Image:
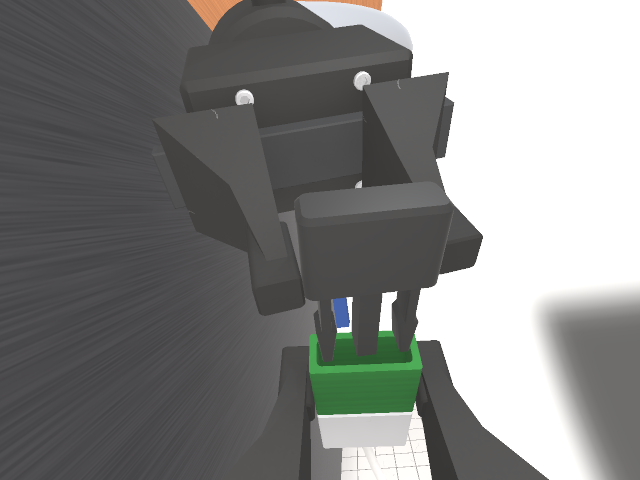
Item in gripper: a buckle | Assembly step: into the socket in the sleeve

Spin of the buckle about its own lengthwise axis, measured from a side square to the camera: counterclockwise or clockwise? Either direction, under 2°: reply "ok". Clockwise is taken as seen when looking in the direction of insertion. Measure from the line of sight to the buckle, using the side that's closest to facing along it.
Counterclockwise
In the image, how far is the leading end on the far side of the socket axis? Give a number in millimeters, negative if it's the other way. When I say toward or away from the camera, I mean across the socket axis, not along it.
0.0
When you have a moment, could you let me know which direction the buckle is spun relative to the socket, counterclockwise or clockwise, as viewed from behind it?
Counterclockwise
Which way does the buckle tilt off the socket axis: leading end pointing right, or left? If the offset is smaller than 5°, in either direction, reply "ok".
ok
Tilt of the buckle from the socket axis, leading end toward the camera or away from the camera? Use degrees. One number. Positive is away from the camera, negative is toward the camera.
-3
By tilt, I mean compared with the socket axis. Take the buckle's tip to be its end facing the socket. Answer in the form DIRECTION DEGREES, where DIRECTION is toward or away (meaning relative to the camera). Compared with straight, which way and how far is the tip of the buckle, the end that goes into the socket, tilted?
toward 3
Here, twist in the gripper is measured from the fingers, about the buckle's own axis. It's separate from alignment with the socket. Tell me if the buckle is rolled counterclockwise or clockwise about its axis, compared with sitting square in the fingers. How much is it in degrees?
Clockwise, 6°
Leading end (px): x=363, y=344
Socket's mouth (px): x=363, y=350
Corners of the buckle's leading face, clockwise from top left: x=319, y=337, x=400, y=327, x=409, y=351, x=323, y=362
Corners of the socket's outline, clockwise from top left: x=316, y=339, x=407, y=335, x=413, y=362, x=316, y=366
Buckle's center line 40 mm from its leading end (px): x=372, y=205
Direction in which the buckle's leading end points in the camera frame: [0.04, 0.78, 0.62]
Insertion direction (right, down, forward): [0.08, 0.75, 0.65]
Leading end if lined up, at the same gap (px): x=363, y=344
